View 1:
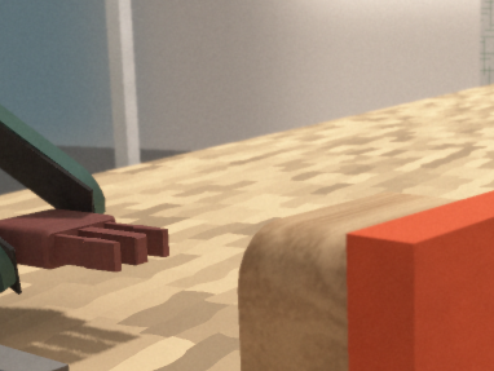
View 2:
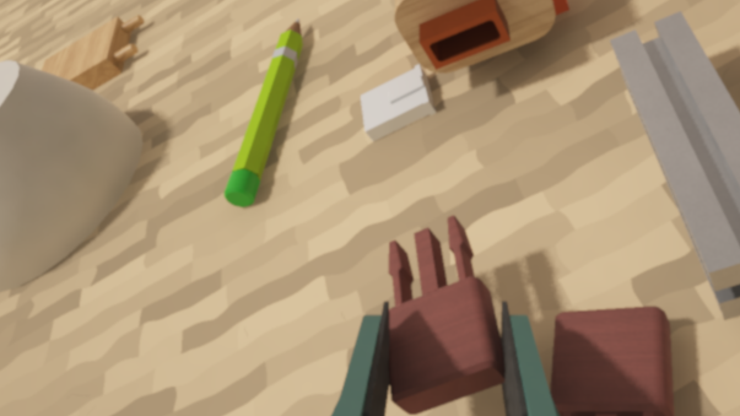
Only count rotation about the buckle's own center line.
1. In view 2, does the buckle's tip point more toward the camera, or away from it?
Away

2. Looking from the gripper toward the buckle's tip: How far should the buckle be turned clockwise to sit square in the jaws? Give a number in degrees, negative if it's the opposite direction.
26

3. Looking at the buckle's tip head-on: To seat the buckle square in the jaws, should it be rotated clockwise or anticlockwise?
Anticlockwise

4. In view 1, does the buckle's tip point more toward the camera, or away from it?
Toward

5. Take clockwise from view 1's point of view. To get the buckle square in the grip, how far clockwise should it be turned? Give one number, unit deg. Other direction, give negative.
-26
